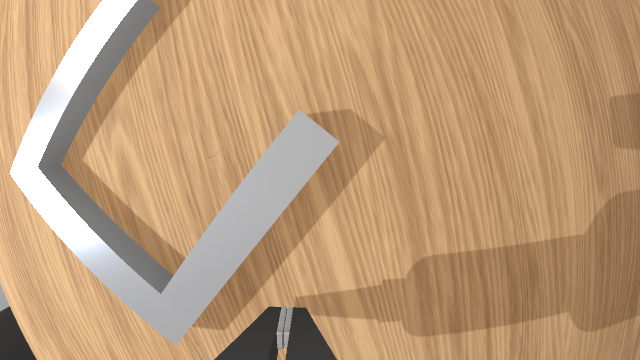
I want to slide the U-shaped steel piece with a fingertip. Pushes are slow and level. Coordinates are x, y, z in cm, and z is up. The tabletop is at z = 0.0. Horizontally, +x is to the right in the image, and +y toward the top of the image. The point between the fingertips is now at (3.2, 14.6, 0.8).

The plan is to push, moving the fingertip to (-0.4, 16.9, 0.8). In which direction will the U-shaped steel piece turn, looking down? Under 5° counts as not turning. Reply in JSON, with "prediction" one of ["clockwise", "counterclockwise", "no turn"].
{"prediction": "no turn"}

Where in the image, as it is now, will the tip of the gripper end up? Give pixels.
(196, 258)
